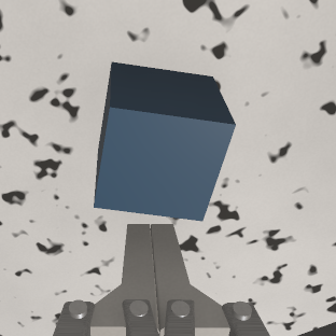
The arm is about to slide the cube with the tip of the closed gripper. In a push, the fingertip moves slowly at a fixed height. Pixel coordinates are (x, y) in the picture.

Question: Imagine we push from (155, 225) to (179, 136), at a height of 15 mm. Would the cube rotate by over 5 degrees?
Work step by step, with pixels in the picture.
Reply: In the picture, it goes mostly up.
The center of mass is at (155, 139).
The push's line passes right of the center of mass.
Pushing up, right of the center of mass, turns it counterclockwise.
Answer: Yes.
